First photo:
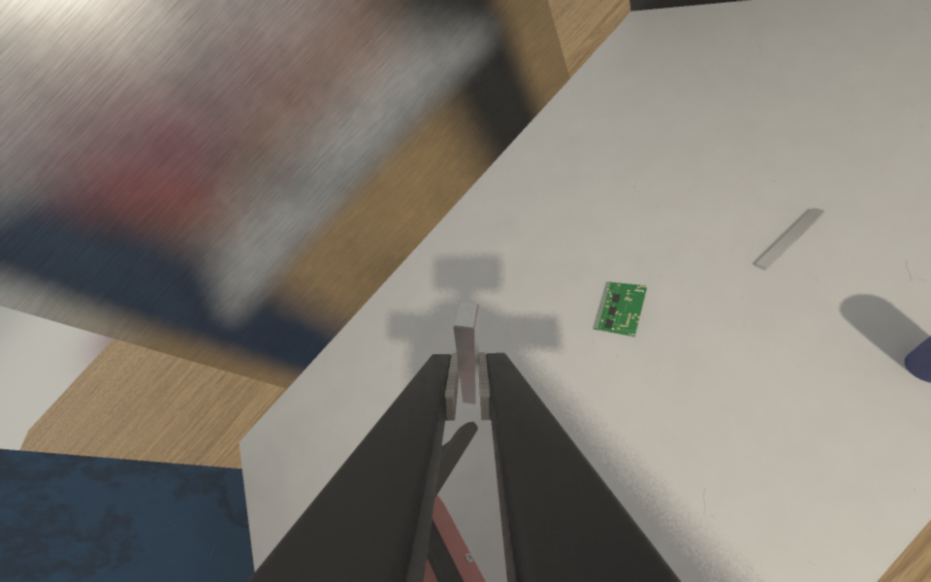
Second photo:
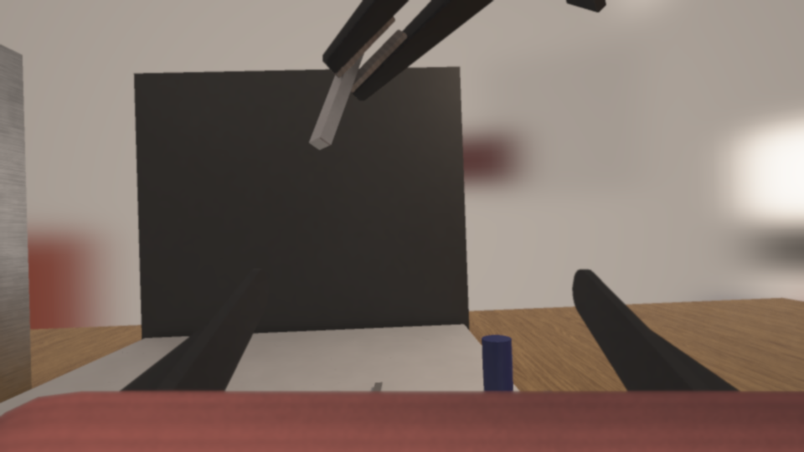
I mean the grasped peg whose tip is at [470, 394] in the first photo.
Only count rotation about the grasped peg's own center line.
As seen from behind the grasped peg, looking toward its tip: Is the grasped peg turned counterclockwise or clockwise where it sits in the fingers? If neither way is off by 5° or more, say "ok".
Clockwise
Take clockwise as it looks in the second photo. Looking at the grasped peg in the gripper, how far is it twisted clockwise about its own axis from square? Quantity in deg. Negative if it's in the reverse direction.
-10
